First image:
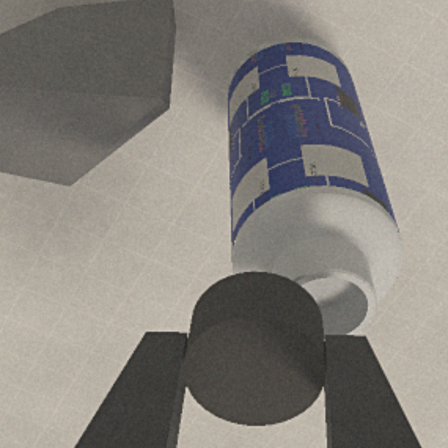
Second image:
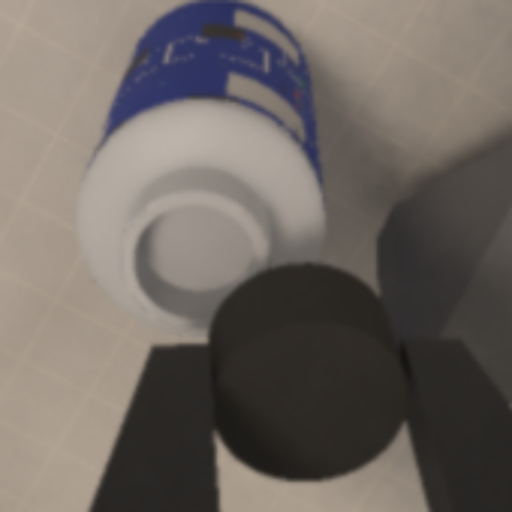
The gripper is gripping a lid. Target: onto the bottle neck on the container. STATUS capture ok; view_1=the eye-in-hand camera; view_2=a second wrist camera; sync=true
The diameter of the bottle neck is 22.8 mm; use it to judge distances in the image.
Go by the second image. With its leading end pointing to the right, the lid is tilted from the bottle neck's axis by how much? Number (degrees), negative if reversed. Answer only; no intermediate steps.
-5

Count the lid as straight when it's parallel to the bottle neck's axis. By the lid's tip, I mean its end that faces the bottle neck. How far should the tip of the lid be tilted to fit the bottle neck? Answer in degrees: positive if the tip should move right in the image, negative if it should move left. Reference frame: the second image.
+5°

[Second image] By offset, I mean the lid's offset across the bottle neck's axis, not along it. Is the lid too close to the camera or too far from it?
Too far

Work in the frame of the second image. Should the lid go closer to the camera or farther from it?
Closer

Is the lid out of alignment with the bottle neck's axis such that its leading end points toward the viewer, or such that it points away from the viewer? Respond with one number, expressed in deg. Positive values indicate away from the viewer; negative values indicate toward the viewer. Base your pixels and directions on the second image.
-8

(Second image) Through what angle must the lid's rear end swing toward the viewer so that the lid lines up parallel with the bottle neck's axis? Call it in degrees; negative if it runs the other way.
+8

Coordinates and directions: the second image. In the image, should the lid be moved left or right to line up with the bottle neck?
Left

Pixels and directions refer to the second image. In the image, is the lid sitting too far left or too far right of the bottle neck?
Right
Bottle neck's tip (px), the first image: (326, 309)
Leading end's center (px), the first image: (257, 325)
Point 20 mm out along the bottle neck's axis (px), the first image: (336, 376)
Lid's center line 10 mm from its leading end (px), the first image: (255, 356)
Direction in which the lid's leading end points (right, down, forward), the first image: [0.01, -0.36, 0.93]
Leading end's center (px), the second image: (299, 341)
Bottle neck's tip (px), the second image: (194, 263)
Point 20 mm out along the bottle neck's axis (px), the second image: (187, 318)
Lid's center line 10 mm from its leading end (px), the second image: (306, 381)
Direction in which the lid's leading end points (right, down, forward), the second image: [-0.01, -0.52, 0.85]
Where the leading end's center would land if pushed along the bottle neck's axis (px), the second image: (297, 307)
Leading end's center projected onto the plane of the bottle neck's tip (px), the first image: (254, 288)
